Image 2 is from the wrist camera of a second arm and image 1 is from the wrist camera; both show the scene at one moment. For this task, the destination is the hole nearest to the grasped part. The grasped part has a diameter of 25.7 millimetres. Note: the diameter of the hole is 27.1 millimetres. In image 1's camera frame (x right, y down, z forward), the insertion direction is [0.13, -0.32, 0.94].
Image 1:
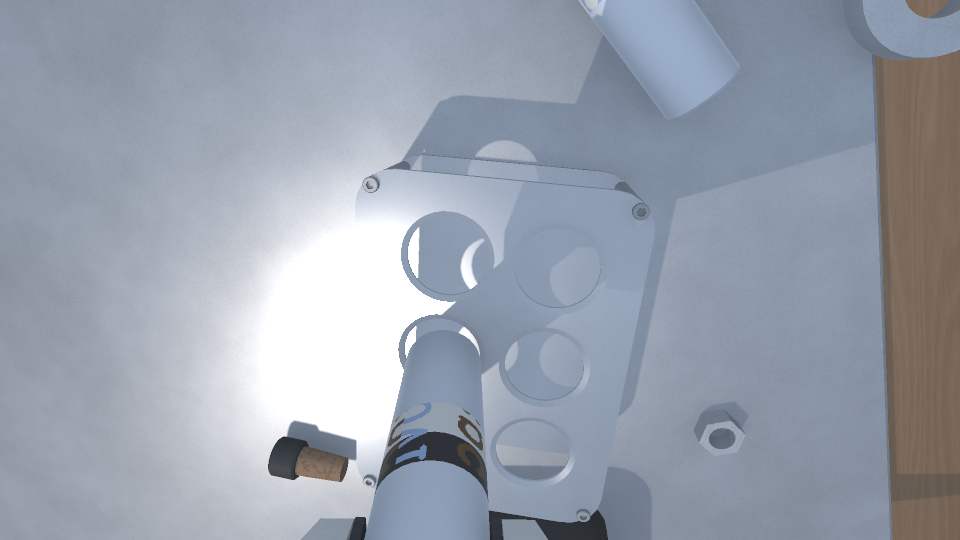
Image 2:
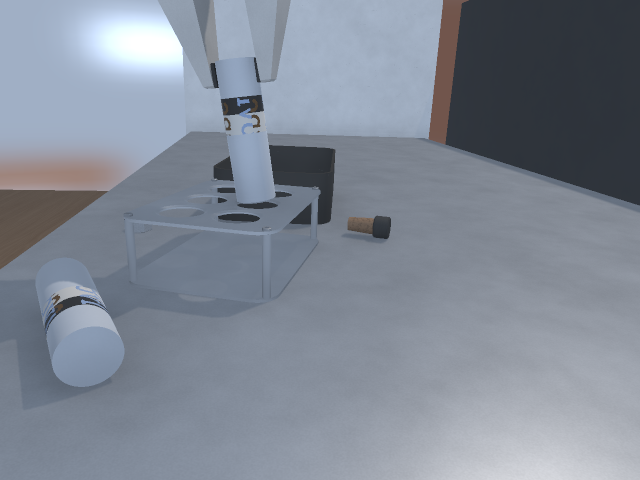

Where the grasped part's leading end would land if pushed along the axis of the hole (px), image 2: (256, 202)
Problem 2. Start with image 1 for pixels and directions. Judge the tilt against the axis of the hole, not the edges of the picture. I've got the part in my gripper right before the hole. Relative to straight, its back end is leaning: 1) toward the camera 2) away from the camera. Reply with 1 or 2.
1
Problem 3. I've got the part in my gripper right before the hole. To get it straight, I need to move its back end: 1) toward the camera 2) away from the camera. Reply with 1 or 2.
2
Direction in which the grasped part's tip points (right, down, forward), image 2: [0.11, 0.95, 0.29]
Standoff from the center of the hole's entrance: 1.8 mm
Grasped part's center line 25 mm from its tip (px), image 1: (440, 403)
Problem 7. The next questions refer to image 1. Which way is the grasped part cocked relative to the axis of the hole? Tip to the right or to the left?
Left
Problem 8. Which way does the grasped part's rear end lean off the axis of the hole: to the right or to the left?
Right
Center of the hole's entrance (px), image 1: (441, 354)
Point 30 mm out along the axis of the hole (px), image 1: (421, 404)
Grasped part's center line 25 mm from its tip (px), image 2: (251, 162)
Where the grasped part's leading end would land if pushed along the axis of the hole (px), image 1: (444, 359)
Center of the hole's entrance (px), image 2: (257, 203)
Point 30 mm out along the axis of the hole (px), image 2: (257, 157)
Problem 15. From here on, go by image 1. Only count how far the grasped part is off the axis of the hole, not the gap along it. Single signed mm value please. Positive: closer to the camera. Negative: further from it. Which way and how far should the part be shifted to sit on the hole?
1.3
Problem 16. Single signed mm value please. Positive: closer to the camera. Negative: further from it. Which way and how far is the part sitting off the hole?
-1.3
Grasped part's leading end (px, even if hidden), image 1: (443, 362)
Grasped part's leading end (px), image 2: (256, 199)
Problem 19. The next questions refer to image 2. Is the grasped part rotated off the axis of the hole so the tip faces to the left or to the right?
Right
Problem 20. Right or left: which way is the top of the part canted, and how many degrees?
Left, 8 degrees
